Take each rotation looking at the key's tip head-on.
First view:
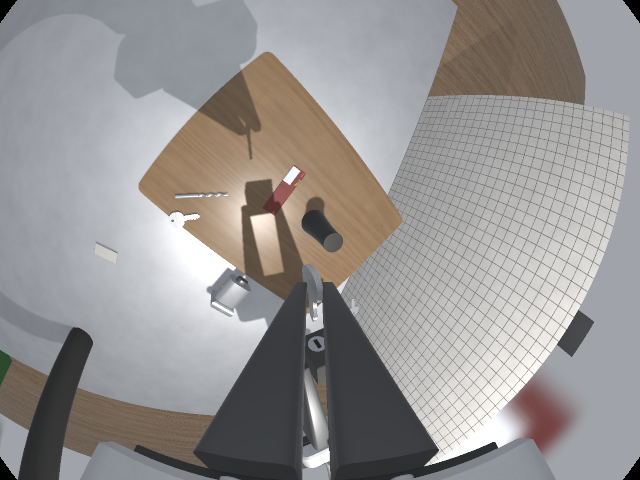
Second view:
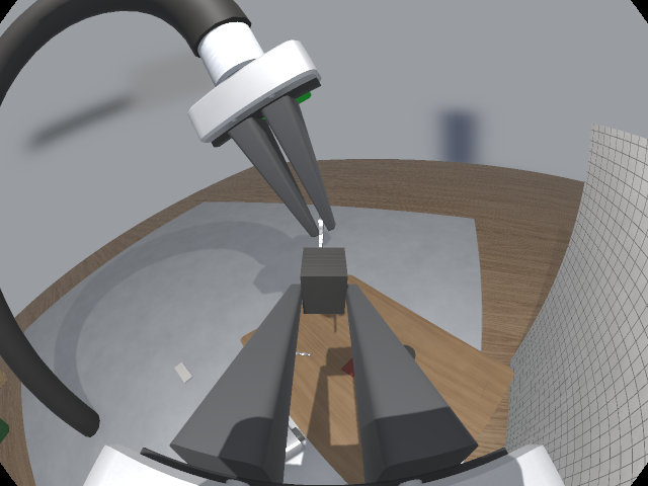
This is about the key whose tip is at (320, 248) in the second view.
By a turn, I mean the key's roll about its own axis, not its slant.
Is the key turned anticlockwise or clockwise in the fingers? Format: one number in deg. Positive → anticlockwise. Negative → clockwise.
-24.6
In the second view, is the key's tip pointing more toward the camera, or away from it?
Toward
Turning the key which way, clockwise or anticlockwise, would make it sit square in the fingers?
Anticlockwise
